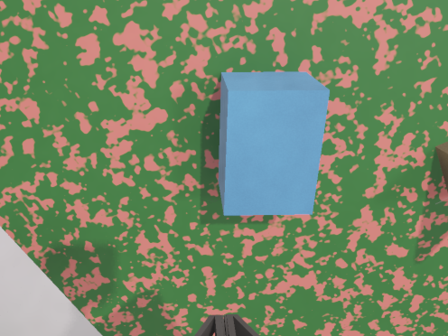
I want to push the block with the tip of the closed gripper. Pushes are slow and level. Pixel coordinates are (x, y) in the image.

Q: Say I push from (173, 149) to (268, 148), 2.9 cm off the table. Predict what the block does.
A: It slides along with almost no turn.
